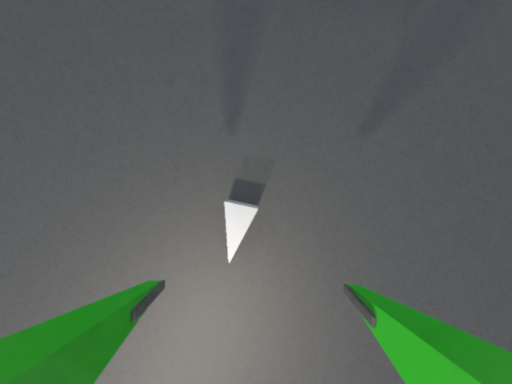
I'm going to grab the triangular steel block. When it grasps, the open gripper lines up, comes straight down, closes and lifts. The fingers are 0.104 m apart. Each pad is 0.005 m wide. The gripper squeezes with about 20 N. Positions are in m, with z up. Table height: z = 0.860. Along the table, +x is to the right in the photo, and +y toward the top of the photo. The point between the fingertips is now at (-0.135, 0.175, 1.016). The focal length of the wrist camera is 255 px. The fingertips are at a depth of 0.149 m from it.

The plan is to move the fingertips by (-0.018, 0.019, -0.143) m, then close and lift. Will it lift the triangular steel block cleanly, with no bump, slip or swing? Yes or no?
Yes
